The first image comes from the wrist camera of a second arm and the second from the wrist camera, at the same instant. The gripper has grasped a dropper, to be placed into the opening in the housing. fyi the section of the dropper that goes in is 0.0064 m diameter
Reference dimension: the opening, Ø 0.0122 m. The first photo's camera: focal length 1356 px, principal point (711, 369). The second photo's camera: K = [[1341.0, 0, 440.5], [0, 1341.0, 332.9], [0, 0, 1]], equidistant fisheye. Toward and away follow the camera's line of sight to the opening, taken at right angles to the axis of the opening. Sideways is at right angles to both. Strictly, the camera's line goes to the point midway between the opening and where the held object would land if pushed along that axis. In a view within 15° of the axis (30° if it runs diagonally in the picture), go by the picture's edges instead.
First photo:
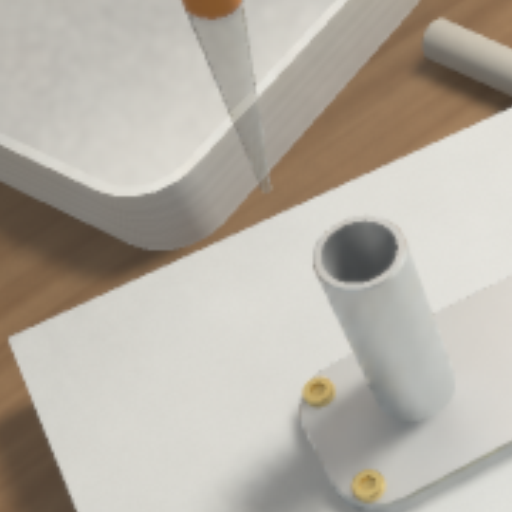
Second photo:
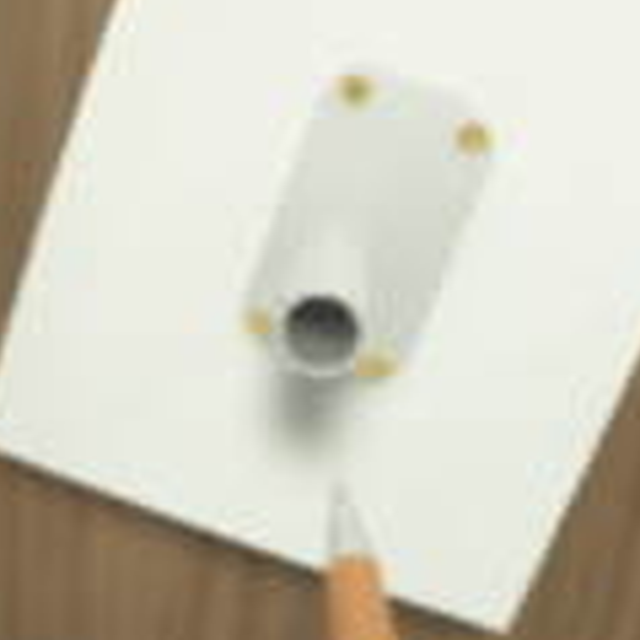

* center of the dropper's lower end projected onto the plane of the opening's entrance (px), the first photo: (325, 311)
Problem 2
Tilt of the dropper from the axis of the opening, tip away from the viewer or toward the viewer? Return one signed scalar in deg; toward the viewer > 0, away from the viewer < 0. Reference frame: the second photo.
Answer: -5
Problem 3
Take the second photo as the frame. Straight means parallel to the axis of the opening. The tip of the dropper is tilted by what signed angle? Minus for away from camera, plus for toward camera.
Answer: -5°
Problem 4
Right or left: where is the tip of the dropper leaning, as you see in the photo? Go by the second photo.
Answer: left
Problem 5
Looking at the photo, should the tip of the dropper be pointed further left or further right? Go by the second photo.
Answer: It should be pointed further right.
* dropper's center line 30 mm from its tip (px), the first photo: (220, 28)
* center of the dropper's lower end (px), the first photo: (266, 189)
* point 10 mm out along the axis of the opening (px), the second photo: (316, 353)
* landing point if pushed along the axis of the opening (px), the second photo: (345, 400)
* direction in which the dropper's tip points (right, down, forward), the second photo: [-0.13, -0.23, 0.97]
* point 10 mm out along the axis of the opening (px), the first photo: (343, 213)
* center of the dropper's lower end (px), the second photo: (337, 478)
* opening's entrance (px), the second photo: (320, 332)
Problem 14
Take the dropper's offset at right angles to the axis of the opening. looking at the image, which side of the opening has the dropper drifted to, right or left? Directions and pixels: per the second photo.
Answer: right
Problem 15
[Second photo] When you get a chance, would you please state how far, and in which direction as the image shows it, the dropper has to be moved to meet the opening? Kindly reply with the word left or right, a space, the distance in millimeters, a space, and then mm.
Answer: left 5.4 mm
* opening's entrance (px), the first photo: (359, 251)
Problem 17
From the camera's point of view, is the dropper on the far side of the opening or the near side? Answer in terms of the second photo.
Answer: The far side
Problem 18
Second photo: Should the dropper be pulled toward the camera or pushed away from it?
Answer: pulled
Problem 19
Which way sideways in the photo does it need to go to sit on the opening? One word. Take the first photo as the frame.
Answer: right
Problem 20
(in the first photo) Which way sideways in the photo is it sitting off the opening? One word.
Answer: left
